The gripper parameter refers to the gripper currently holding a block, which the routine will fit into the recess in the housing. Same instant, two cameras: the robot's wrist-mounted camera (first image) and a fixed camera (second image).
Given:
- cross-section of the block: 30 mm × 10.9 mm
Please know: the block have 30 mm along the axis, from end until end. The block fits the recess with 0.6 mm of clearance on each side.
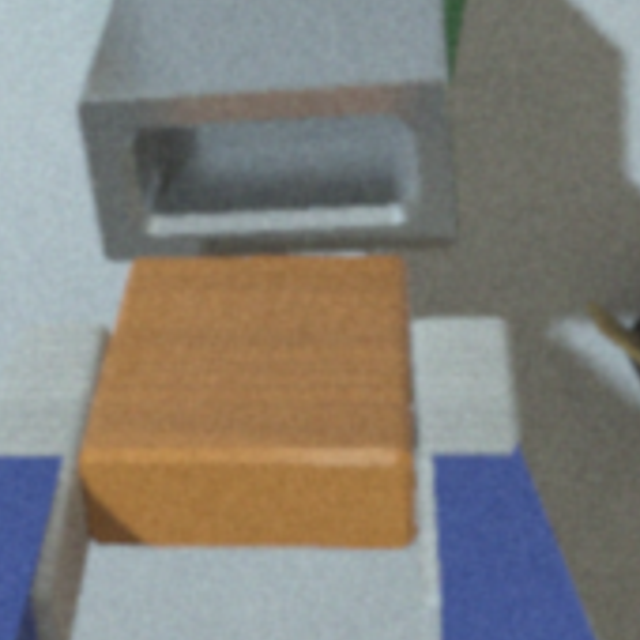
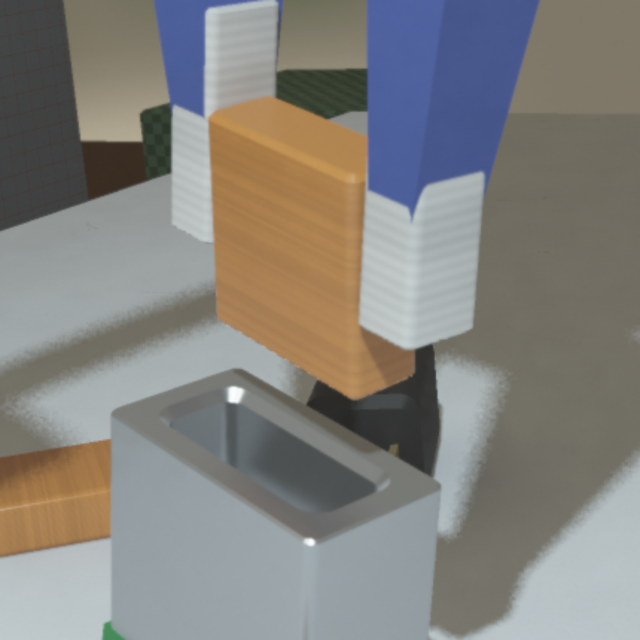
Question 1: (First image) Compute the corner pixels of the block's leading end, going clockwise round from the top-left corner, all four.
(137, 260), (399, 258), (402, 331), (145, 331)
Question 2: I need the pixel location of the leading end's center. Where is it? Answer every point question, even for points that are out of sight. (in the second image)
(312, 348)
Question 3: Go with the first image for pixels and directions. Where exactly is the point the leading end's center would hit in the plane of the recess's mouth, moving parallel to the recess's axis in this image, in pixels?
(277, 224)
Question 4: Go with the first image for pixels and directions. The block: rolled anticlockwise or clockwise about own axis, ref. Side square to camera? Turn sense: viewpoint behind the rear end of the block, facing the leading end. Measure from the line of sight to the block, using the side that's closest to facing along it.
anticlockwise
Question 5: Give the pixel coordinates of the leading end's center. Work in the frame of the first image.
(270, 295)
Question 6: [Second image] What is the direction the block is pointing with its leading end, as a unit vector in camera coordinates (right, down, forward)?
[0.01, 0.91, 0.42]
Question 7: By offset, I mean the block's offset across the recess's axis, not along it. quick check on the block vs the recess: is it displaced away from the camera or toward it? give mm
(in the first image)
away from the camera, 6.6 mm
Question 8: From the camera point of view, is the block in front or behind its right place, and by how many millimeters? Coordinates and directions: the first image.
Behind, 6.6 mm
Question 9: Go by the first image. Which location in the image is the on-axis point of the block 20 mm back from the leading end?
(255, 424)
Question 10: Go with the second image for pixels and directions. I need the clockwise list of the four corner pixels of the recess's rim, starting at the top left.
(163, 413), (232, 389), (386, 479), (315, 510)
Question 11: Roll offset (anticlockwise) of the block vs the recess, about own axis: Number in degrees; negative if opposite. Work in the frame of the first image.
-2.8
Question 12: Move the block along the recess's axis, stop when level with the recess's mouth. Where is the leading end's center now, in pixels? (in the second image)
(308, 430)
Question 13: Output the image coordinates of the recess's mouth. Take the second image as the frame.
(271, 445)
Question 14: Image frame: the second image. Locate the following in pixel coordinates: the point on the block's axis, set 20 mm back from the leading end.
(309, 209)
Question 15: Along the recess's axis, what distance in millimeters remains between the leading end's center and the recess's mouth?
12.2 mm
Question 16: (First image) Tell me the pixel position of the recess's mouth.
(268, 175)
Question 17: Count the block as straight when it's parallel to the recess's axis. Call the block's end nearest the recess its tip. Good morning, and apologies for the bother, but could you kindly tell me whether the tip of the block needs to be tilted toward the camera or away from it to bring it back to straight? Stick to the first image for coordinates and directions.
Toward
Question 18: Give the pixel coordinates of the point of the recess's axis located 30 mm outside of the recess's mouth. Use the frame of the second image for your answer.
(280, 235)
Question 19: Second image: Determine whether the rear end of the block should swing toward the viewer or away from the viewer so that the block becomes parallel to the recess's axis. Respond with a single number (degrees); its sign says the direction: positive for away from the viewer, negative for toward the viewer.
2.6
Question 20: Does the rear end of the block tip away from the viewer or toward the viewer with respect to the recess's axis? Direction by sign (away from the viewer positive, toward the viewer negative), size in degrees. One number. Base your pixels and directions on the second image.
-2.6
